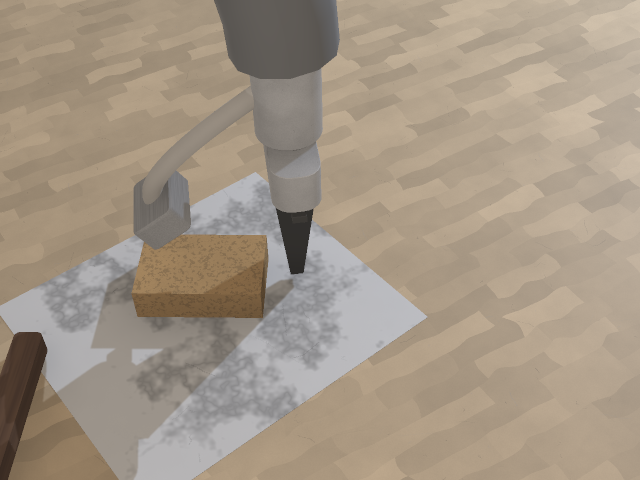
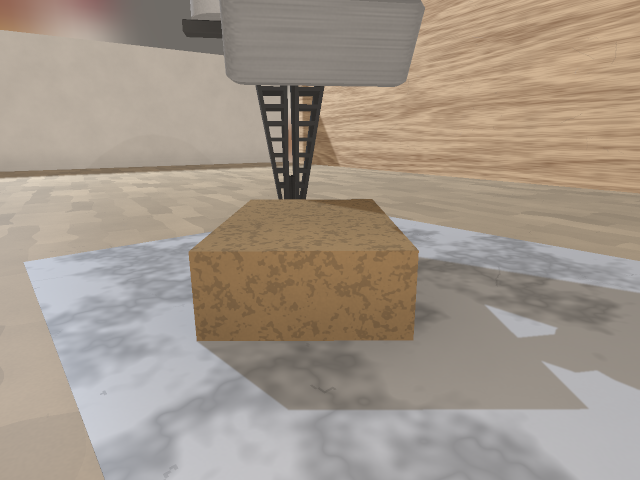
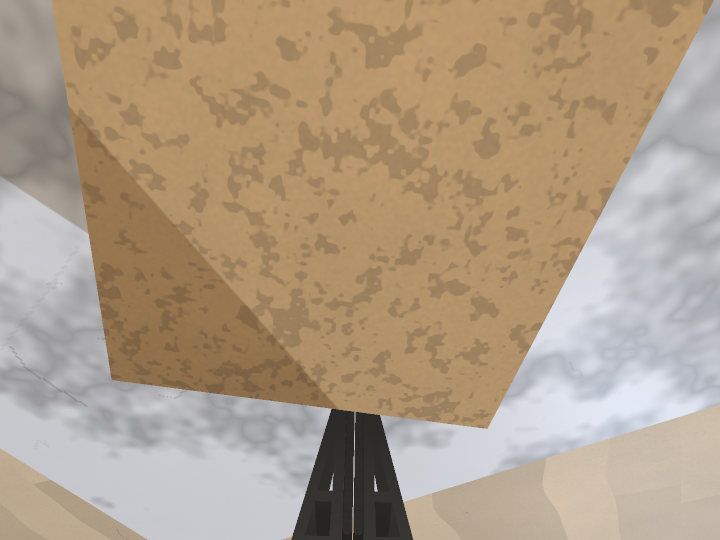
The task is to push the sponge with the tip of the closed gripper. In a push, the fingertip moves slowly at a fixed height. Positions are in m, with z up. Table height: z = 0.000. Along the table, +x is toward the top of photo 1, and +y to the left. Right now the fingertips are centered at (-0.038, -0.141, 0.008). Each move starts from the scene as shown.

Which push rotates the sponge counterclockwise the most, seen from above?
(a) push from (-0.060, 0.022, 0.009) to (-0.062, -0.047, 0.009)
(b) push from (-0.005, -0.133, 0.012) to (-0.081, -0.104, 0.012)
(a)

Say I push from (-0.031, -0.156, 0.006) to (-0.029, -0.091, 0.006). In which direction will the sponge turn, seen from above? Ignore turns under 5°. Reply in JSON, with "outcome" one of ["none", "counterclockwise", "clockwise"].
{"outcome": "counterclockwise"}

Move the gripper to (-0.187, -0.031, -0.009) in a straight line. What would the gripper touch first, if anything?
The sponge

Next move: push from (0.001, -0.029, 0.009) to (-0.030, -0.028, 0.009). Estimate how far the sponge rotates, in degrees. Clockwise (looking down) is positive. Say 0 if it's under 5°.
-17

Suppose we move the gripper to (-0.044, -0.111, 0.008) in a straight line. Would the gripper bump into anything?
Yes.

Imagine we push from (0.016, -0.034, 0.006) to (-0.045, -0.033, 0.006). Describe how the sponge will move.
It slides, and turns counterclockwise by about 30° (seen from above).

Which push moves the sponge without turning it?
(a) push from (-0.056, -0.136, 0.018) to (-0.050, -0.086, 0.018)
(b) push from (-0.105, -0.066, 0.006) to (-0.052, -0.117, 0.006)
(a)

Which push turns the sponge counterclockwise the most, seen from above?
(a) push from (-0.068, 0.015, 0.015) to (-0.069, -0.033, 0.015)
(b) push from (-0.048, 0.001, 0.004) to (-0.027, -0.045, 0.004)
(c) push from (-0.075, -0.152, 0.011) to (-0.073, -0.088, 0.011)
(a)
